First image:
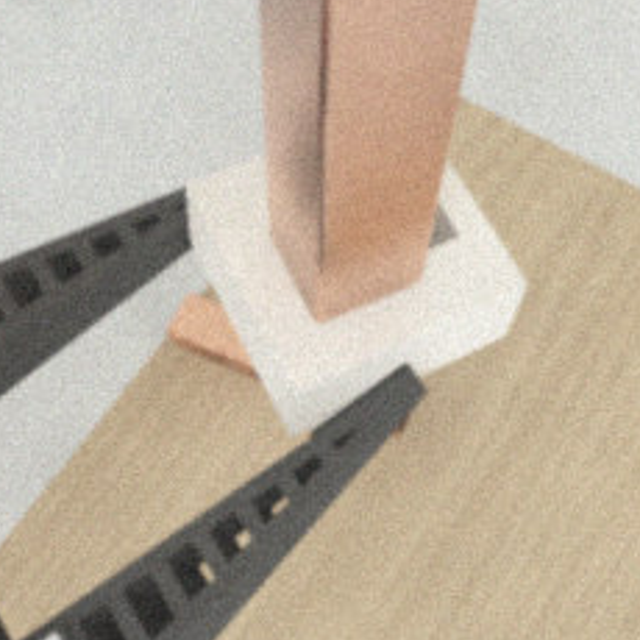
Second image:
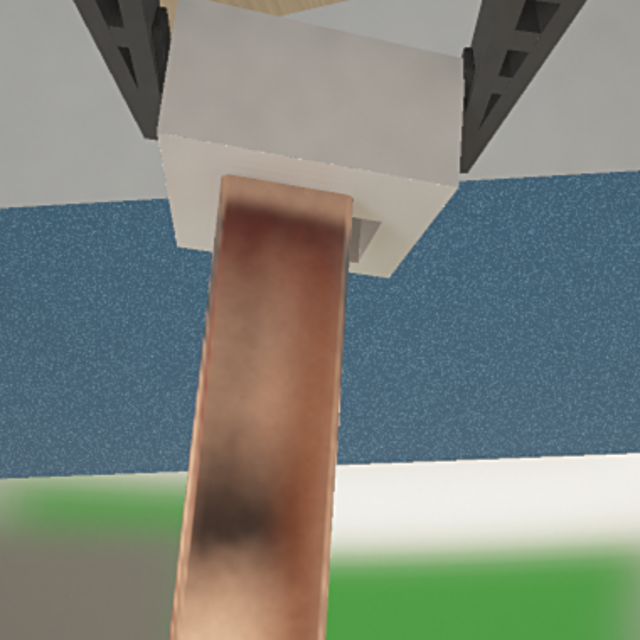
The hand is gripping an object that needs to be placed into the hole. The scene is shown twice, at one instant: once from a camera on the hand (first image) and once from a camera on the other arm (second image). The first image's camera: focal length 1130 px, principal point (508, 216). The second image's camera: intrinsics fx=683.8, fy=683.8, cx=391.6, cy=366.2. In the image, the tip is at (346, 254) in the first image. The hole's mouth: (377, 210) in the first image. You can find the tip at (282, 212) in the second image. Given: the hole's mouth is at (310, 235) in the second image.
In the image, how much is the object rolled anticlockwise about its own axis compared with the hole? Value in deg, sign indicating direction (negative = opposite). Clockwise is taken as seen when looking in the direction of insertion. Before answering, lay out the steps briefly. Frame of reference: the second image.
Across its tip, its midline runs from (219, 202) to (342, 222)
Matched to the hole, that would run from (219, 203) to (342, 221)
So it's rolled about 2° clockwise
Answer: -2
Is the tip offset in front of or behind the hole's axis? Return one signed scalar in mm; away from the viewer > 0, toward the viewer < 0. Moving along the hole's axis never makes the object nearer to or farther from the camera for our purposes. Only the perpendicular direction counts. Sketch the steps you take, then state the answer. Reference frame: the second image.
The second image: tip at (282, 212), hole at (310, 235)
The first image: tip at (346, 254), hole at (377, 210)
Let g be the gap along the axis, d the offset away from the second image's camera, and s the offset to the right in the second image
s ≈ -5.2 mm
In the second image it looks -3.0 mm out along the axis: 0.93 g + 0.37 d + 0.01 s = -3.0
In the first image it looks -3.8 mm across the axis (right is positive): 0.76 d - 0.65 s = -3.8
Solving: g = 0.6 mm, d = -9.4 mm
Answer: -9.4
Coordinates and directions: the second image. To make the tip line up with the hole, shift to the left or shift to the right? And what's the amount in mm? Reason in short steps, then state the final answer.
Tip at (282, 212), hole at (310, 235)
Gap along the axis ≈ 0.6 mm
Pushed straight in, it lands at (282, 209)
Its miss has a component of 30.6 px to the left
Scale that way ≈ 5.94 px/mm
Offset = 30.6 / 5.94 = 5.2 mm
Answer: Right, 5.2 mm
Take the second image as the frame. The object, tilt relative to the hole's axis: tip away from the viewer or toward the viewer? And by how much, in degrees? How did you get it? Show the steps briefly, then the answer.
If it were straight, the object would be seen about 67° from end-on
It's seen about 65° from end-on
Its back end leans 67 - 65 = 2° toward the viewer, so its tip points away from the viewer
Answer: Away, 2°
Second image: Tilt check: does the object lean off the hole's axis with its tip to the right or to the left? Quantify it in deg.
Left, 1°
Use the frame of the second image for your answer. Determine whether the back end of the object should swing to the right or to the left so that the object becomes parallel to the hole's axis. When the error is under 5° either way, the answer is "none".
none
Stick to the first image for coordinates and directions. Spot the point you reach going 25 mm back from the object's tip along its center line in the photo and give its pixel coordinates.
(352, 173)
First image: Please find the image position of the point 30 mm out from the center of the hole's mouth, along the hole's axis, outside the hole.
(396, 108)
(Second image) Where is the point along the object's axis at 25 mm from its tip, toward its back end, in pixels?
(268, 361)
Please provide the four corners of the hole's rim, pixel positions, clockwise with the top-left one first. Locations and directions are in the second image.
(252, 200), (382, 222), (357, 263), (247, 246)
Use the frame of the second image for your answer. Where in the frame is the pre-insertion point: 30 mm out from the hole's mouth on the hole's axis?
(293, 401)
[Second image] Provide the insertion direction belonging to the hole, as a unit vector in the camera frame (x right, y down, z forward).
[0.07, -0.98, 0.20]
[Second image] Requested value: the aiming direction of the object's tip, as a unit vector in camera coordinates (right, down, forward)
[0.05, -0.97, 0.23]
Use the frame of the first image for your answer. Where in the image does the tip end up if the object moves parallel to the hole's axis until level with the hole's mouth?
(345, 256)
